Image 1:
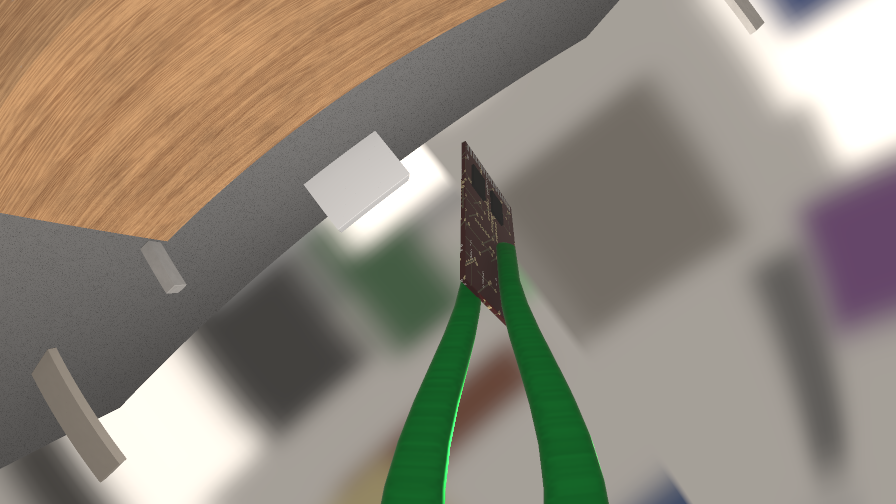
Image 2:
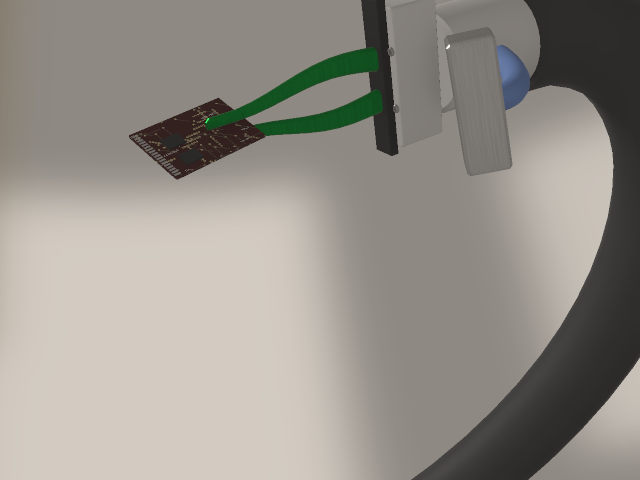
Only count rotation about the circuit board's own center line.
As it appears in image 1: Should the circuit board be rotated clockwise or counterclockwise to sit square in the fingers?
clockwise

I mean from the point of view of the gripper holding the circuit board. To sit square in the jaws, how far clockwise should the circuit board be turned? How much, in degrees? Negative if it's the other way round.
25

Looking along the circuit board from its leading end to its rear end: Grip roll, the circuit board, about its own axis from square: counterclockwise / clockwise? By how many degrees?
clockwise, 25°

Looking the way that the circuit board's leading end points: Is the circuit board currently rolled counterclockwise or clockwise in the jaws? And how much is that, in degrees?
counterclockwise, 25°
